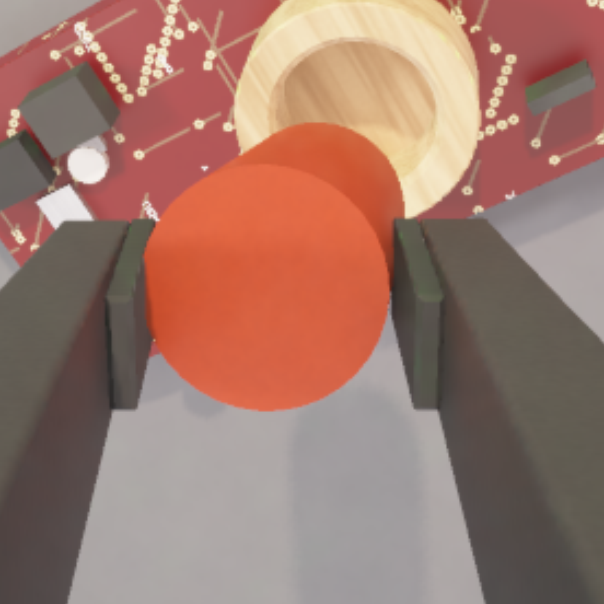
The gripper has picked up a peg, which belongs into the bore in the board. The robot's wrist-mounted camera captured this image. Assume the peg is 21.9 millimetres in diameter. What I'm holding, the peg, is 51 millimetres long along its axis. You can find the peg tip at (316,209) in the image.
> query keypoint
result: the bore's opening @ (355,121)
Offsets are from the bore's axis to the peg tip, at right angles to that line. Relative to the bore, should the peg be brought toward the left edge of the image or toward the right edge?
It should be brought toward the right edge.
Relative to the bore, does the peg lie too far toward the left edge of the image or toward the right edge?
It lies too far toward the left edge.
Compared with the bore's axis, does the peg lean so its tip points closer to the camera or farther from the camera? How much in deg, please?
19° farther
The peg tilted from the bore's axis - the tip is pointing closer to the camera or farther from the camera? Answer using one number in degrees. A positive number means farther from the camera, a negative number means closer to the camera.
+19
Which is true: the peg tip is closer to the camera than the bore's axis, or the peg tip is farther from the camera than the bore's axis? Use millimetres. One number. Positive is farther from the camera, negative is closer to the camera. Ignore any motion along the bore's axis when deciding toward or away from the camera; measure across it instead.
+3.0
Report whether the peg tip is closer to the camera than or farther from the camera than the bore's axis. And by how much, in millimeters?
3.0 mm farther
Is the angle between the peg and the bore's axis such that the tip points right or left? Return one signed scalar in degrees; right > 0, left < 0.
+3
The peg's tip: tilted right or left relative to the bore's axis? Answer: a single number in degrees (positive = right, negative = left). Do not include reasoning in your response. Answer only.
+3
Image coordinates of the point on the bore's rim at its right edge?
(435,135)
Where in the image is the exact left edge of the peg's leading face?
(231,193)
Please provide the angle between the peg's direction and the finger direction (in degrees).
11
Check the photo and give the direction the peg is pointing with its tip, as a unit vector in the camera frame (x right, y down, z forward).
[0.14, -0.15, 0.98]
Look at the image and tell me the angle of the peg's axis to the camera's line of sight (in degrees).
10
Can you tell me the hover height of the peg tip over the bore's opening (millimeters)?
22.6
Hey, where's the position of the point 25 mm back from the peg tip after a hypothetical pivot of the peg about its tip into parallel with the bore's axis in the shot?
(295,314)
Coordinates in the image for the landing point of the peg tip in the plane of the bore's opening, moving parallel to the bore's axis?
(331,136)
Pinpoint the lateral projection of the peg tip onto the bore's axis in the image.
(343,193)
